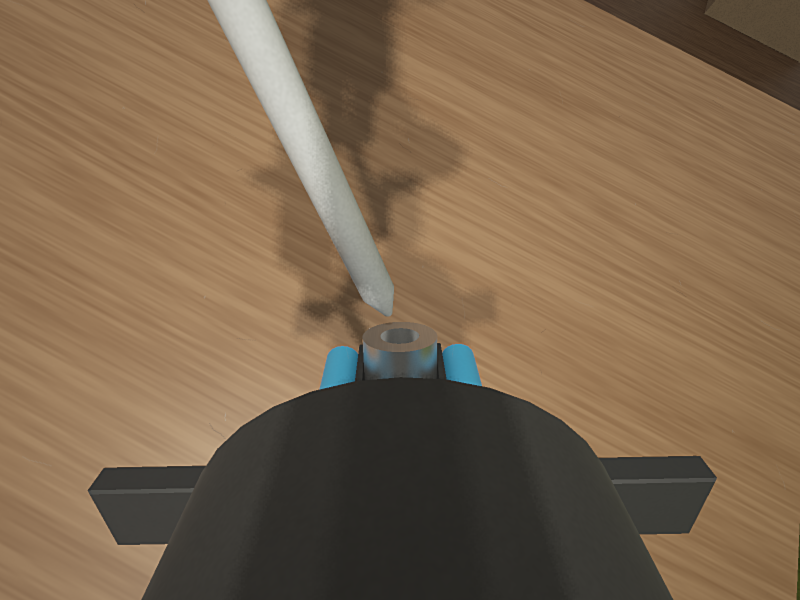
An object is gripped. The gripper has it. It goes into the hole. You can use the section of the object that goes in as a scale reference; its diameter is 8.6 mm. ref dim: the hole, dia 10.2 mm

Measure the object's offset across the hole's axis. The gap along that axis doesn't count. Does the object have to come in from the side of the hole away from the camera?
Yes
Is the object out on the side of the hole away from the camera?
Yes
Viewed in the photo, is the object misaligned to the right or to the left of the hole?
Left
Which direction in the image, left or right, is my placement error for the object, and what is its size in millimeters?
Left, 2.8 mm
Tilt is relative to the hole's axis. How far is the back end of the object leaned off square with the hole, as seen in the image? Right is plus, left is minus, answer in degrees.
-18°
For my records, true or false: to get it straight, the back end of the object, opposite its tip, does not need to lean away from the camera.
False
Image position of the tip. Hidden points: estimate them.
x=388, y=313
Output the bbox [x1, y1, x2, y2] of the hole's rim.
[380, 328, 419, 343]
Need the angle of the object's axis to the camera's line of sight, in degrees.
52
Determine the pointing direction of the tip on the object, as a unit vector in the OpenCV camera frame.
[0.32, 0.73, 0.61]
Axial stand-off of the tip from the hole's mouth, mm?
5.3 mm
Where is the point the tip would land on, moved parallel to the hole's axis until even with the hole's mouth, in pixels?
x=389, y=332
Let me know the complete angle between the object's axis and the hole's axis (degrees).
27
